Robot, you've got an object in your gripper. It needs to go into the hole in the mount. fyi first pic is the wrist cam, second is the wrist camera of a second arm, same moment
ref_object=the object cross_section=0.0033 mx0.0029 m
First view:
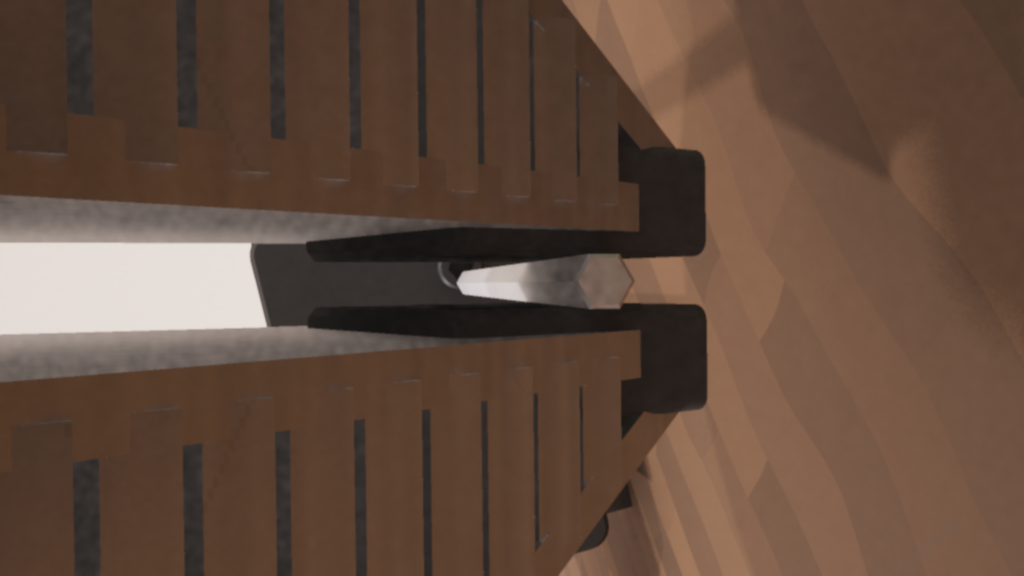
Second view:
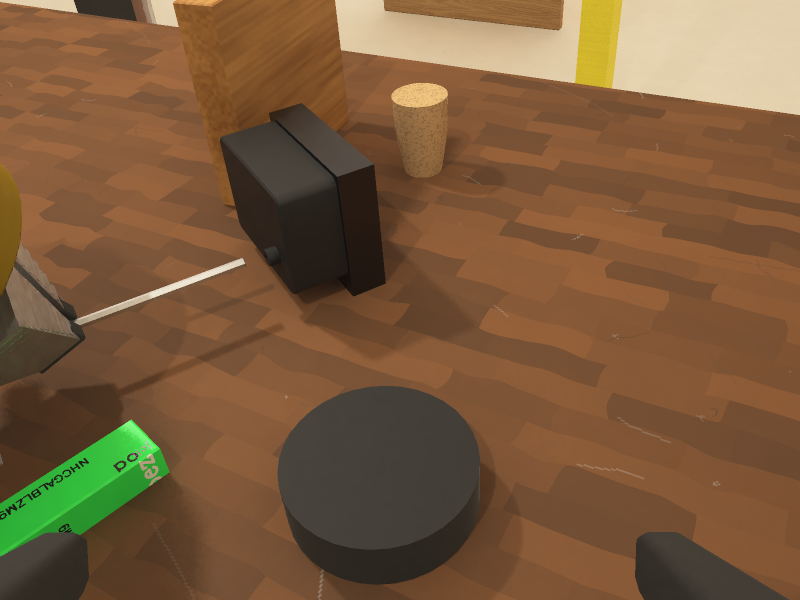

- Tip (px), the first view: [469, 282]
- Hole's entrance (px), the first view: [461, 266]
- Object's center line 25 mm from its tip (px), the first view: [490, 282]
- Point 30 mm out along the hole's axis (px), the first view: [485, 263]
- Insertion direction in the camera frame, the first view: [-0.14, -0.01, 0.99]
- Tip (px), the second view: [244, 262]
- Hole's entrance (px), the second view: [266, 258]
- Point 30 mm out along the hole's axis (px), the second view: [183, 289]
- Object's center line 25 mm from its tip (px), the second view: [174, 288]
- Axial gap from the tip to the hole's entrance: 7.4 mm
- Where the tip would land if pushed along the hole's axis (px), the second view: [264, 254]
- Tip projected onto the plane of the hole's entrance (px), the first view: [464, 282]
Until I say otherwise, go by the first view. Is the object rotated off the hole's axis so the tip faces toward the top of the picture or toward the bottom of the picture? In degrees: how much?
0.4° down
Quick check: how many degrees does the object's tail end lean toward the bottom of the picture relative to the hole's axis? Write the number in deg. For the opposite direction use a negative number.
-0.4
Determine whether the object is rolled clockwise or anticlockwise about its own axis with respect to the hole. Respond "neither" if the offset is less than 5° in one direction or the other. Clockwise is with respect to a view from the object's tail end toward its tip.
Clockwise
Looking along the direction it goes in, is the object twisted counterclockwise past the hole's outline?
No.
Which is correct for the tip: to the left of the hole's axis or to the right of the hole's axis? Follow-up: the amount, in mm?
0.4 mm right
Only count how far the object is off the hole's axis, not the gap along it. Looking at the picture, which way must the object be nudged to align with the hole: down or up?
Up
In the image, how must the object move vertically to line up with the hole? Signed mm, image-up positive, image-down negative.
+2.2 mm
